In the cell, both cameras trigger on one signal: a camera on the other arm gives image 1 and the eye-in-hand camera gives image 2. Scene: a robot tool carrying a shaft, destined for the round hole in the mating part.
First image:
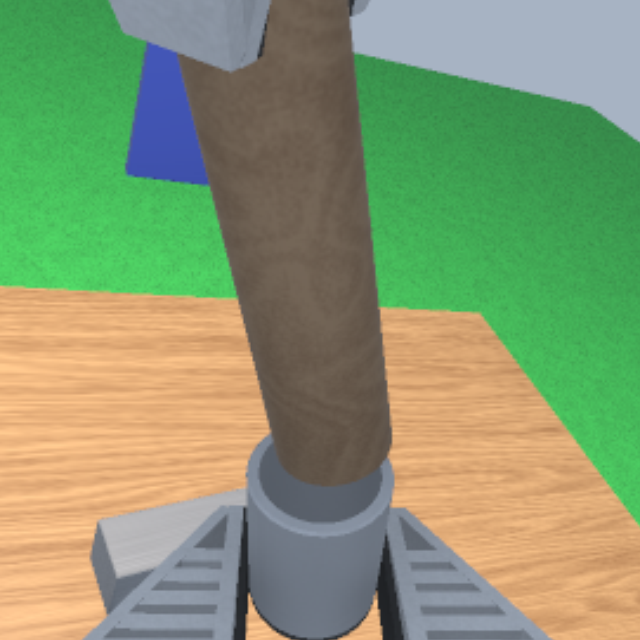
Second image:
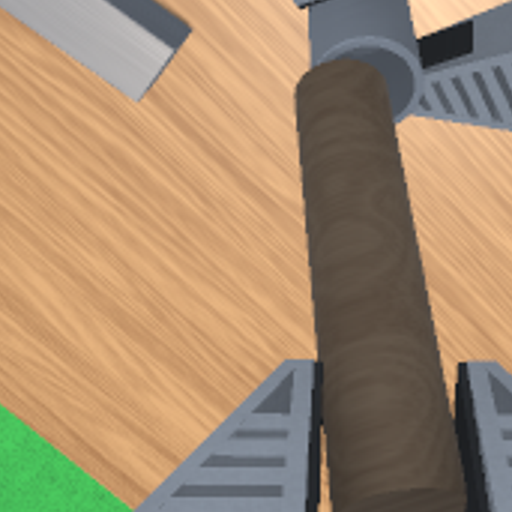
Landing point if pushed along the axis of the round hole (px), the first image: (332, 447)
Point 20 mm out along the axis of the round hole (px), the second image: (374, 154)
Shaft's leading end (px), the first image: (333, 439)
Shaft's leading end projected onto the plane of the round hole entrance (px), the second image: (340, 89)
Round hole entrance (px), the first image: (320, 471)
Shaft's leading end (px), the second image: (341, 94)
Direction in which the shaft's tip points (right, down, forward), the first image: [0.15, 0.79, 0.59]

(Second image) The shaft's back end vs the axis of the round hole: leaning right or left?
Right

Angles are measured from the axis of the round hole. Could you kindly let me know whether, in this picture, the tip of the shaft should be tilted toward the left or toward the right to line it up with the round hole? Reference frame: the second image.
The tip should be tilted toward the right.

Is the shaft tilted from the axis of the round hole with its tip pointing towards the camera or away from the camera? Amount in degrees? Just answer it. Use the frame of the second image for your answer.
Towards, 10°

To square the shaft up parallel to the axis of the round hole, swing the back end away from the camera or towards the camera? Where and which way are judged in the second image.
Towards
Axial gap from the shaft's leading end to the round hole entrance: 1.7 mm
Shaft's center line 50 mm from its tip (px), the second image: (375, 334)
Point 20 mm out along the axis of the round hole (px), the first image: (328, 366)
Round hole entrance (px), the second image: (367, 87)

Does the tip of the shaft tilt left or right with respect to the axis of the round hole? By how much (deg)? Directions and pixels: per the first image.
Right, 10°
